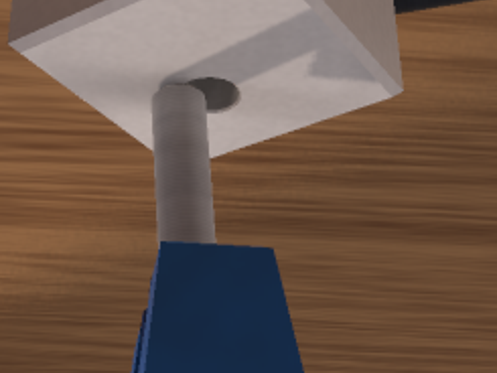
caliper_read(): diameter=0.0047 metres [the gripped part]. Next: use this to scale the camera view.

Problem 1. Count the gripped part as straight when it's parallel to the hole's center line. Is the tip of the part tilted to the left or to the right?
The tip is tilted to the left.

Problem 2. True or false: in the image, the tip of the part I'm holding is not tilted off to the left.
False

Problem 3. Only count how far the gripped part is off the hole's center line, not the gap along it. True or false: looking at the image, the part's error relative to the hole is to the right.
False

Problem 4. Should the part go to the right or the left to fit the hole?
It should go to the right.

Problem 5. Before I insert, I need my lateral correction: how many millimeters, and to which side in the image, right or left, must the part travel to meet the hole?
2.7 mm, right

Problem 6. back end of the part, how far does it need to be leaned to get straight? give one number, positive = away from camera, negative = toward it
-2°

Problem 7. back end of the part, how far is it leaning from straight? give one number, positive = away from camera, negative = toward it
+2°

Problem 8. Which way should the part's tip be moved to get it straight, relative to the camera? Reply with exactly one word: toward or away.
away

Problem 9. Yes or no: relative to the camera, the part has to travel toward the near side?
No

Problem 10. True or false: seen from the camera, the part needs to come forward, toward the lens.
False
